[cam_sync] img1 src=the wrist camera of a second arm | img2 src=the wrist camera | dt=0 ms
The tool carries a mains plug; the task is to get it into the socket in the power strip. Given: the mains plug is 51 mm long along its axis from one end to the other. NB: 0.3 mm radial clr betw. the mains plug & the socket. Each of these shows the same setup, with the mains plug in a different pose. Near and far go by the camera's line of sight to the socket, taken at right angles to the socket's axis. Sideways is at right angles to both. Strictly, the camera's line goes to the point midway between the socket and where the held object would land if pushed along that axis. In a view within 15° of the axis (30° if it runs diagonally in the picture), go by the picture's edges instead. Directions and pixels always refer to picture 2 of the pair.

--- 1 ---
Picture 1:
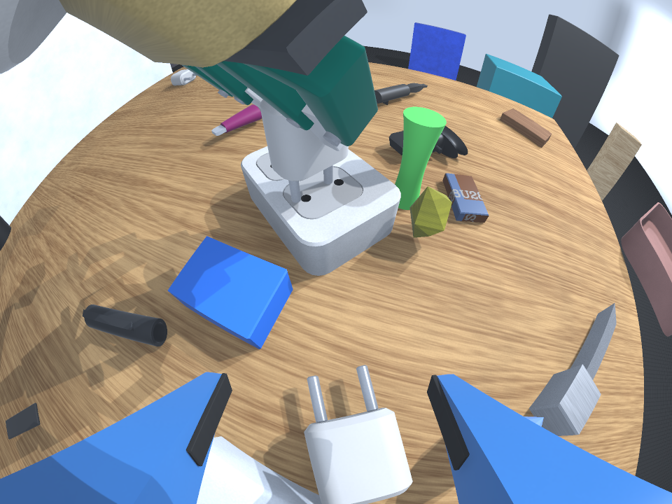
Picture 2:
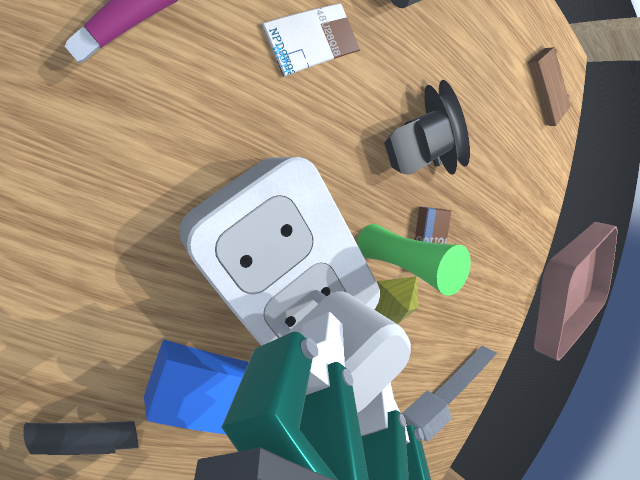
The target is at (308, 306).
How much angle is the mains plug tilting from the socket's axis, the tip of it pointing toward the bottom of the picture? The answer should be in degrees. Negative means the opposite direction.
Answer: -1
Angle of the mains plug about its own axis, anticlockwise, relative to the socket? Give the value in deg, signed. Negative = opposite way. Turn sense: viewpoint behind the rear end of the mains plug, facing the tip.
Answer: 4
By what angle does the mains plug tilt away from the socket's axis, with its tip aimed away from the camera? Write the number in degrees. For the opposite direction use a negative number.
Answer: -1
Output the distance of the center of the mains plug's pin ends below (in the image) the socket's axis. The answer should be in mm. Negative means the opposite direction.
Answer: 3.7
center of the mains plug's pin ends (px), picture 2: (297, 310)
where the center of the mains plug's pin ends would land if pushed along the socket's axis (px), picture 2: (297, 309)
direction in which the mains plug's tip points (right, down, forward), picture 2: [-0.48, -0.23, 0.85]
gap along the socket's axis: 0.3 mm

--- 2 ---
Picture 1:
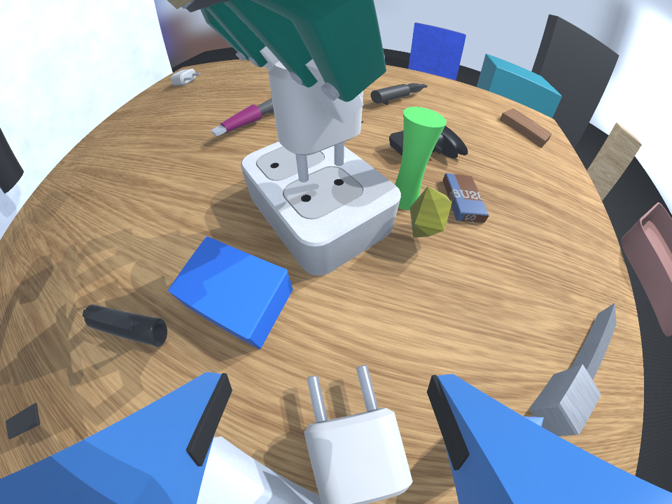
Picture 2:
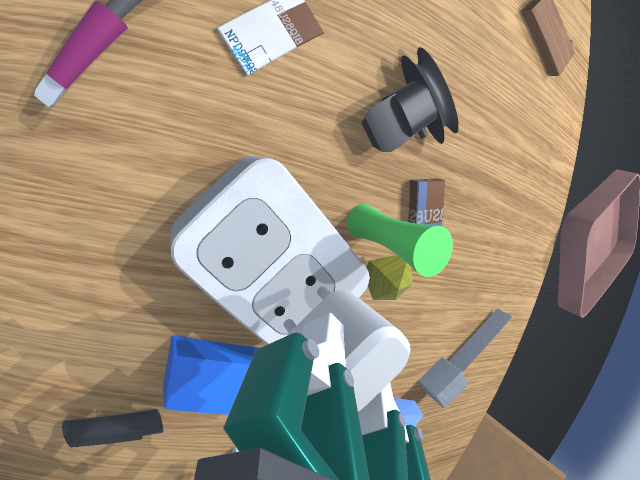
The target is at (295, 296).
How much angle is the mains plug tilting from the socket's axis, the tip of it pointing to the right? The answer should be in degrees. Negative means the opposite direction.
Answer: 0
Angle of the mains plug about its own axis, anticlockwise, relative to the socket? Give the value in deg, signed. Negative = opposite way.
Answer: 0
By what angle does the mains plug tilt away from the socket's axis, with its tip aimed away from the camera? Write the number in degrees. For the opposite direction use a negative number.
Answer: 0
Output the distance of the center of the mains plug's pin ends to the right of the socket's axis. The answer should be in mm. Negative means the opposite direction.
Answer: 0.0
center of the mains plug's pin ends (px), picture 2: (304, 307)
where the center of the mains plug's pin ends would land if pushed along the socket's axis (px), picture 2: (295, 296)
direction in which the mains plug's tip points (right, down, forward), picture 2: [-0.40, -0.26, 0.88]
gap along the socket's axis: 11.3 mm

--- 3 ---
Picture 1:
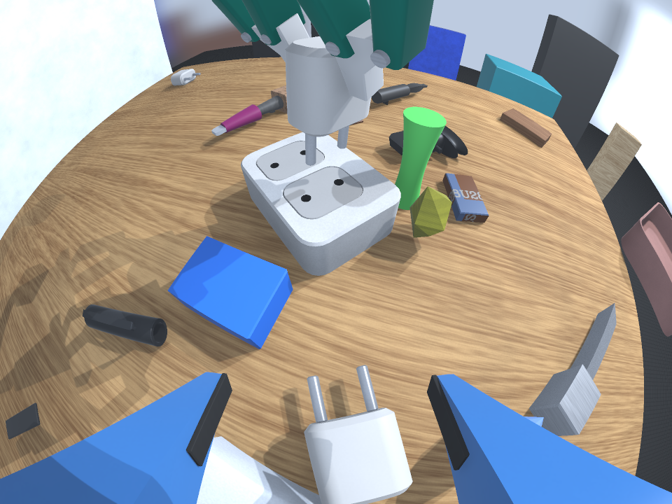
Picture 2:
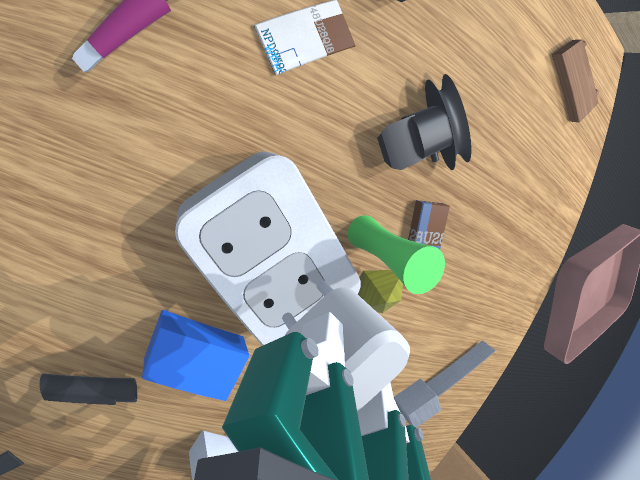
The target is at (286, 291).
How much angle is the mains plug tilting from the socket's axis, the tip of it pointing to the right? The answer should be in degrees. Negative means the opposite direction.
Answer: -4
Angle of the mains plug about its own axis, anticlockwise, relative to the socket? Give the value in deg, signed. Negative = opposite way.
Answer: 9
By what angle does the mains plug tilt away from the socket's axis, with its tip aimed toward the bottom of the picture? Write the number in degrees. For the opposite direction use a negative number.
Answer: -2
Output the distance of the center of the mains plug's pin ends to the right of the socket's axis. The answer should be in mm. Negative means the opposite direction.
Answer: 2.7
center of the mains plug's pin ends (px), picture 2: (303, 300)
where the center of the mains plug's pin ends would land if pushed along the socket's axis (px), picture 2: (291, 282)
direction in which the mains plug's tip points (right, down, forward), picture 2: [-0.41, -0.33, 0.85]
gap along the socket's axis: 17.9 mm

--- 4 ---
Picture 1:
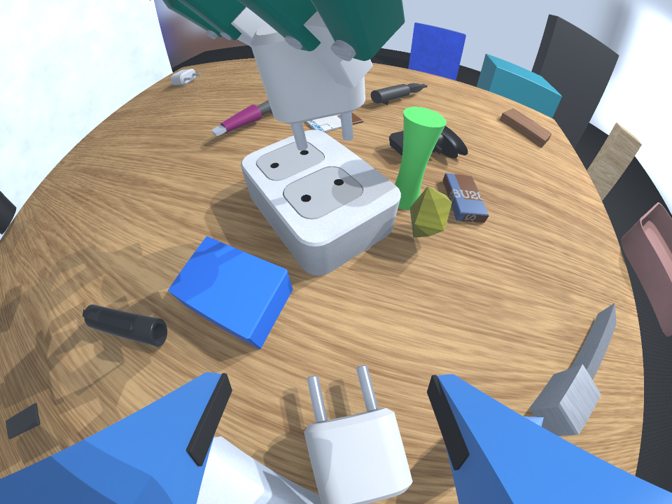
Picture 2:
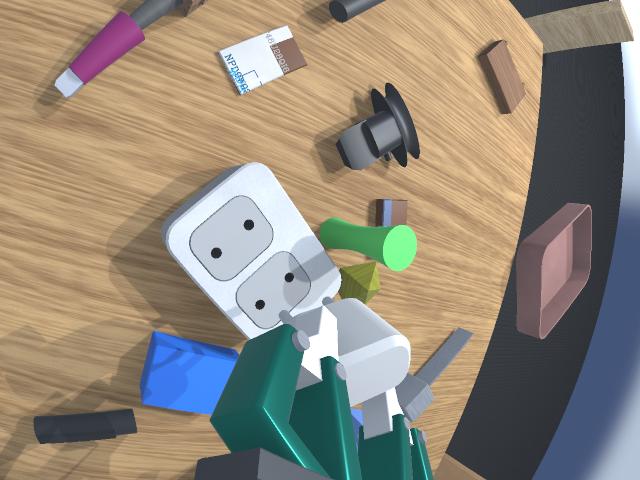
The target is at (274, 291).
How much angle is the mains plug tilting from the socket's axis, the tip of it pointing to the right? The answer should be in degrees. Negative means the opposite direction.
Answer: 6
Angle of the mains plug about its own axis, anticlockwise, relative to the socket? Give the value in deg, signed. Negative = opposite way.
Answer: -25
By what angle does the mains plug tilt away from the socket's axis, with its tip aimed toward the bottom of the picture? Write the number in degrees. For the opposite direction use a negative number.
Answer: -7
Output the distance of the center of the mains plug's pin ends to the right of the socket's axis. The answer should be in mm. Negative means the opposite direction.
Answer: 2.0
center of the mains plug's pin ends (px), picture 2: (305, 307)
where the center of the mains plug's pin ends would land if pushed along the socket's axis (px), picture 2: (278, 290)
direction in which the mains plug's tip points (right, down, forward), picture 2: [-0.40, -0.26, 0.88]
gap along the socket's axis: 26.8 mm

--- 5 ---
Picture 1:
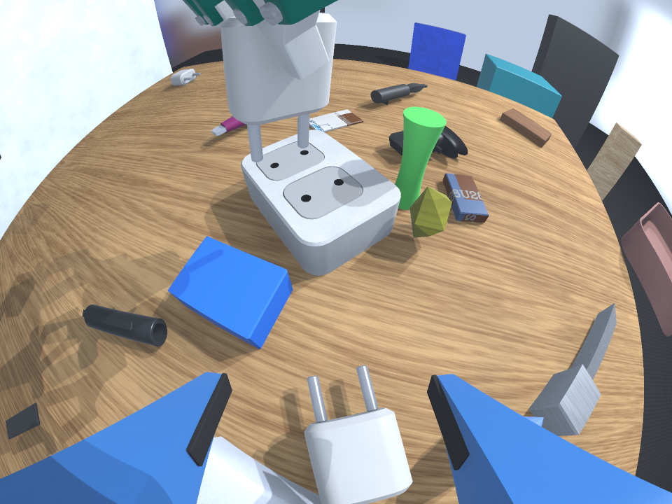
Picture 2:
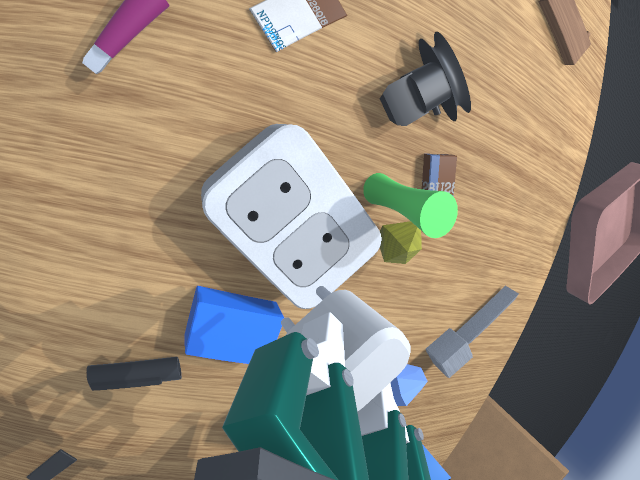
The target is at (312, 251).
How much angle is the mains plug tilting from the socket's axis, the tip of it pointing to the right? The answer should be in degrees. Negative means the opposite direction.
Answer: -5
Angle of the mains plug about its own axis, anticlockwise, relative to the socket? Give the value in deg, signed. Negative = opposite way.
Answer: -3
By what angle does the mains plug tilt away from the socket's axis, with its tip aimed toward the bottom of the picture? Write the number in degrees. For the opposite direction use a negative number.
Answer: 2
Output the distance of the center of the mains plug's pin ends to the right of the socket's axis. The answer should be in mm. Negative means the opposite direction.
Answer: -14.3
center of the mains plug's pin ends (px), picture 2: (302, 305)
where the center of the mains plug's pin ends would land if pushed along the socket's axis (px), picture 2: (284, 275)
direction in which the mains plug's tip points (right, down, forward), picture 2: [-0.42, -0.27, 0.86]
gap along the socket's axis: 29.9 mm
